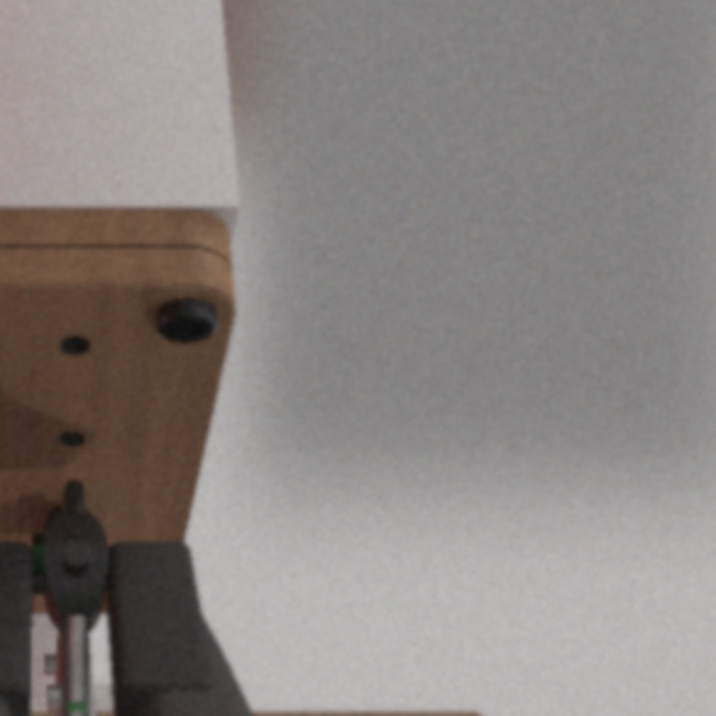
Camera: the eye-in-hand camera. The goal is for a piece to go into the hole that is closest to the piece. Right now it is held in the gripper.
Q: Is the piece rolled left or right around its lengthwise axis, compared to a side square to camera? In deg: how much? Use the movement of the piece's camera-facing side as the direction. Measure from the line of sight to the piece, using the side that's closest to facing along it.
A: Unclear from this view: probably between 24.0 degrees left and 13.0 degrees right. I'd look again from closer, or from another side.

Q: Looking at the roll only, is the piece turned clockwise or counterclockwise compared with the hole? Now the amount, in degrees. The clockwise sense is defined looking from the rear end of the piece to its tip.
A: Hard to tell from this view: somewhere between 25.0 degrees clockwise and 12.0 degrees counterclockwise. I'd look again from closer, or from another side.

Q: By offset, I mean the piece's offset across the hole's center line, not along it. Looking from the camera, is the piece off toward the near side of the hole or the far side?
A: Near side

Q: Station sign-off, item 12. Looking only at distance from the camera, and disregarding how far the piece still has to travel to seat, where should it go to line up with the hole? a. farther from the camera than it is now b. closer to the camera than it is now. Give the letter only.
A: a

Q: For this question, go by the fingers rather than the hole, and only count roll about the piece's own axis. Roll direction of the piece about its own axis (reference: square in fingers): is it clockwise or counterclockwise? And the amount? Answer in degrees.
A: Unclear from this view: somewhere between 24.0 degrees clockwise and 13.0 degrees counterclockwise. A closer look or another angle would help.
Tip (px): (74, 484)
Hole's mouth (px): (71, 439)
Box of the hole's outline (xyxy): [58, 431, 84, 446]
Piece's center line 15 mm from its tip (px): (75, 599)
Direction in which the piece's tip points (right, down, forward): [0.00, -0.83, 0.55]
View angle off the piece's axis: 62.5 degrees
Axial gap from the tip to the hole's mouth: 6.9 mm
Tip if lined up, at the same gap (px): (72, 489)
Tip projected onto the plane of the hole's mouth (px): (73, 434)
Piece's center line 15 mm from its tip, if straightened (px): (75, 601)
